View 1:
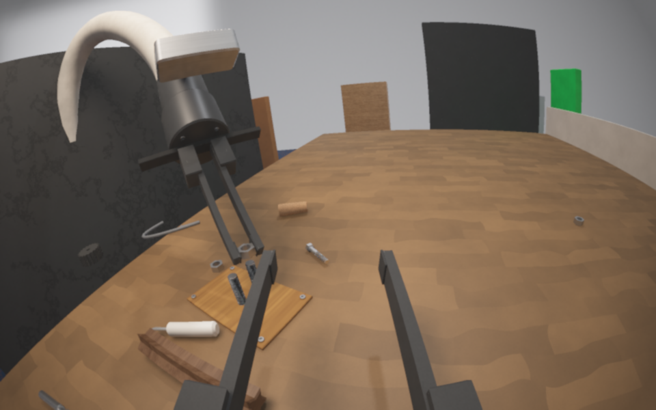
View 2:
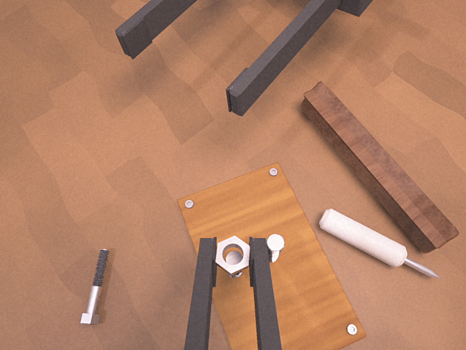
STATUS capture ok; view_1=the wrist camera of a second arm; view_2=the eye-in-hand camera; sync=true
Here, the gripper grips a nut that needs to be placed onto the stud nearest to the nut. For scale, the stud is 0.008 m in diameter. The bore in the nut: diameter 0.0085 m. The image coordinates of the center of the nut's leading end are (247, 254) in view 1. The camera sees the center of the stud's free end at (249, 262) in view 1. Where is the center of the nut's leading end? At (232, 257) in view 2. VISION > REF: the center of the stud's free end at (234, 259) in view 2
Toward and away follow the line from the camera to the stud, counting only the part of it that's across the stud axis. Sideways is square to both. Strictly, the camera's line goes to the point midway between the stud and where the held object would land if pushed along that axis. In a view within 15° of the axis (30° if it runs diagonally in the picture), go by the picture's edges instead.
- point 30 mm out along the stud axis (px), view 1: (239, 229)
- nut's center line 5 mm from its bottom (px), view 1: (246, 249)
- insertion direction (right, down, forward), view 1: [0.11, 0.91, 0.39]
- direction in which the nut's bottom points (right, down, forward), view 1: [0.11, 0.91, 0.39]
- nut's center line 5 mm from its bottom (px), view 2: (232, 255)
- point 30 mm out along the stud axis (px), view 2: (234, 243)
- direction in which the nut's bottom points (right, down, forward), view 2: [0.00, 0.40, 0.92]
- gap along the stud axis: 7 mm
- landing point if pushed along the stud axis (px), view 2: (232, 260)
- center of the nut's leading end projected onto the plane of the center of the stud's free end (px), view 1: (250, 262)

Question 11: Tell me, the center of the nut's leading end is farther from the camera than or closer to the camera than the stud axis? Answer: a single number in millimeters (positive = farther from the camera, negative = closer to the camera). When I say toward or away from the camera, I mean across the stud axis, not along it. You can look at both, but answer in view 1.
+1

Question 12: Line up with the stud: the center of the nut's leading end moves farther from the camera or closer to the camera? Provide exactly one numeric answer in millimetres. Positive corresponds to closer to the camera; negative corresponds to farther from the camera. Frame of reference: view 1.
+1

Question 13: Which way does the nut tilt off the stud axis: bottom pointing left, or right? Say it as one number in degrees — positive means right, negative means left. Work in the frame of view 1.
0
